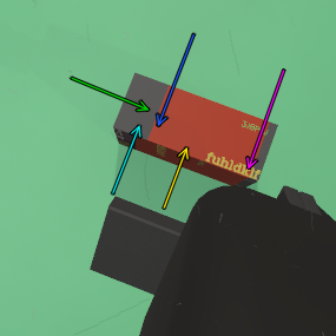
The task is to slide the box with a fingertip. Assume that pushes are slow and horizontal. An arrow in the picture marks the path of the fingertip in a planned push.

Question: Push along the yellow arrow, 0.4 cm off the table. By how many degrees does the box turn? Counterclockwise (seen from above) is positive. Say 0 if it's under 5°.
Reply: 0
